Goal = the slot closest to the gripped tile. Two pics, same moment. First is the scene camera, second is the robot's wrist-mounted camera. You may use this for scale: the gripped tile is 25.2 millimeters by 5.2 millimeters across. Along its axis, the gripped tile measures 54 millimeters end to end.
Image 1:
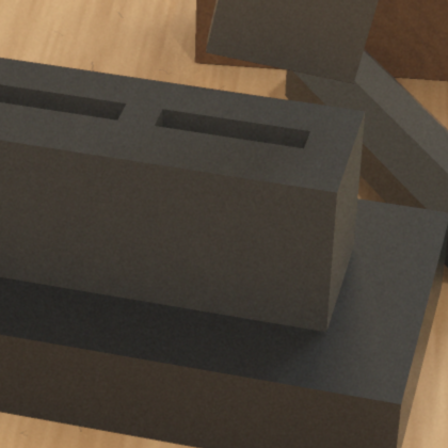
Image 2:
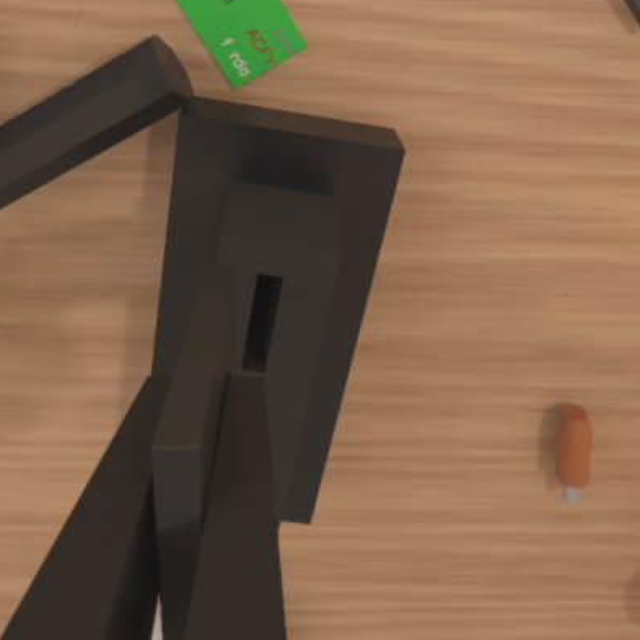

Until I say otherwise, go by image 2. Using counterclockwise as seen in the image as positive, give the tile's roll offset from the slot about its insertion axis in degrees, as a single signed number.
10
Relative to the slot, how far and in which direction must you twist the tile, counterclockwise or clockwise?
Twist it 10° clockwise.
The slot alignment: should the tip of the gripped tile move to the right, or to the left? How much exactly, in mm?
8.1 mm right
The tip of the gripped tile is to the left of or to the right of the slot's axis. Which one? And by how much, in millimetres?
8.1 mm left
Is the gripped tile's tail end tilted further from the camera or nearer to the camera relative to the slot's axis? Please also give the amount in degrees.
10 degrees nearer
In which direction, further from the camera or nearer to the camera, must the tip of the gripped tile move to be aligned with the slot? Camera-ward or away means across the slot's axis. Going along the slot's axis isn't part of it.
further
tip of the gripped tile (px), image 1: (280, 60)
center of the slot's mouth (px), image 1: (232, 128)
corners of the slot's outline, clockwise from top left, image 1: (162, 108), (310, 131), (303, 148), (154, 125)
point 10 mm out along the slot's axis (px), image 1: (234, 77)
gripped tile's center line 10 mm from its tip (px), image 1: (293, 10)
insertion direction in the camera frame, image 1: [-0.03, 0.80, 0.60]
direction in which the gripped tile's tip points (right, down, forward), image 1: [-0.20, 0.76, 0.62]
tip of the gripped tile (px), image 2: (222, 324)
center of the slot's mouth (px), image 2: (261, 325)
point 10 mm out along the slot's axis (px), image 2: (259, 355)
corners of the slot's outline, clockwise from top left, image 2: (257, 273), (283, 277), (264, 373), (240, 370)
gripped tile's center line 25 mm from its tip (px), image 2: (208, 397)
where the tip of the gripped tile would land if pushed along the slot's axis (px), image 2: (227, 296)
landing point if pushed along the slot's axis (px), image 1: (277, 108)
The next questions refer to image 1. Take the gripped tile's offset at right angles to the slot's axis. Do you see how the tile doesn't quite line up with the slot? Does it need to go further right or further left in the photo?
It needs to go further left.
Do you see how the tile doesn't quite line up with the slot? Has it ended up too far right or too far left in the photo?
It's ended up too far right.
